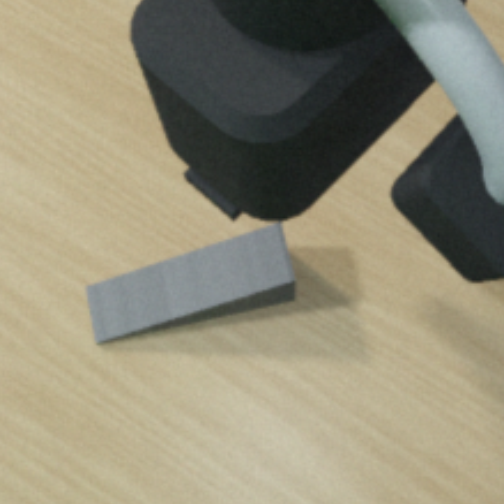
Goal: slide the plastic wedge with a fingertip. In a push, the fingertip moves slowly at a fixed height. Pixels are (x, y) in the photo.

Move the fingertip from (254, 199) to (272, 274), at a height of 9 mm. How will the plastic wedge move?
It slides, and turns clockwise by about 30° (seen from above).
